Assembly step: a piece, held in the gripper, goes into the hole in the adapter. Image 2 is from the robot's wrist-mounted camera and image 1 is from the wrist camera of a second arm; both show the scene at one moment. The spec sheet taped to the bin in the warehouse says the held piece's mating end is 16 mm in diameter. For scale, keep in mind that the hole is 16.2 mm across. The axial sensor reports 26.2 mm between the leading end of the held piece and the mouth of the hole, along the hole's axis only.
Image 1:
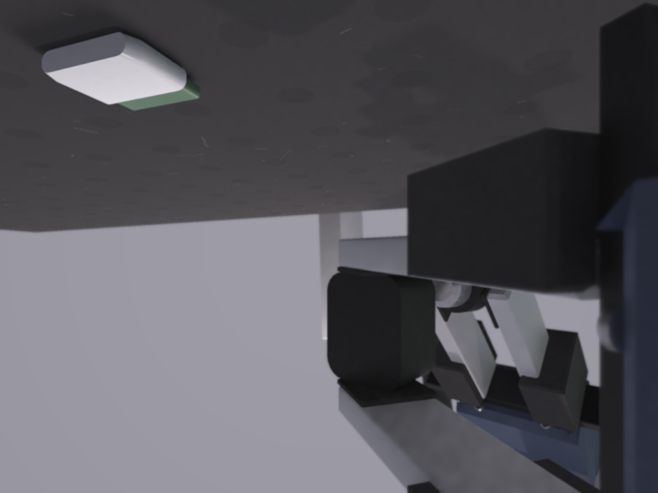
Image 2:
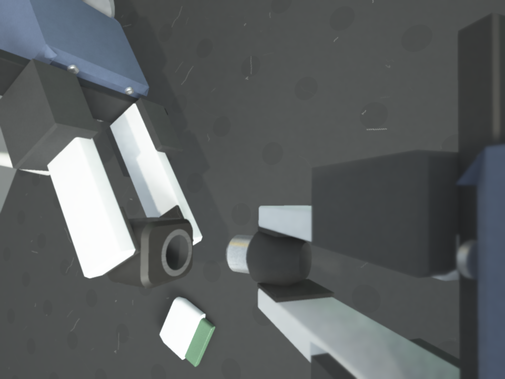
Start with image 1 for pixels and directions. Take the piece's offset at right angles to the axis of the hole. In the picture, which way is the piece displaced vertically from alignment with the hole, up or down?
Up
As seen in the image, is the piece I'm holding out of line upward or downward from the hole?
upward
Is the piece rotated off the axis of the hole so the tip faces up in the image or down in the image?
Up
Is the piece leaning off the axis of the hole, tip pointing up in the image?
Yes
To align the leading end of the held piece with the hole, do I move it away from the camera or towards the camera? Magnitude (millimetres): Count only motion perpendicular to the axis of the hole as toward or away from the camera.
2.7 mm away
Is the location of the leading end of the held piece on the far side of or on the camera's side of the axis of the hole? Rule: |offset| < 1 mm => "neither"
Camera's side
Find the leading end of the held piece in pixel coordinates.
(438, 287)
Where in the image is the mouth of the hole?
(398, 309)
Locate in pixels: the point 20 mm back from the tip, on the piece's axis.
(461, 286)
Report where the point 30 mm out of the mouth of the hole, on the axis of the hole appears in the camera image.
(440, 300)
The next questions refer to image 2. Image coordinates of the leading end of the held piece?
(232, 252)
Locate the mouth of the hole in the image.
(177, 252)
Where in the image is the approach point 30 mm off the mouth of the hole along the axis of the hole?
(233, 258)
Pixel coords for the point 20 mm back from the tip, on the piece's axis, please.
(273, 257)
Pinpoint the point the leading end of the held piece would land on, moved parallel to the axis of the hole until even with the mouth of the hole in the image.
(185, 247)
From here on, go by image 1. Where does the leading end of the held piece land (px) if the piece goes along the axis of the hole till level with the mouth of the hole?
(401, 292)
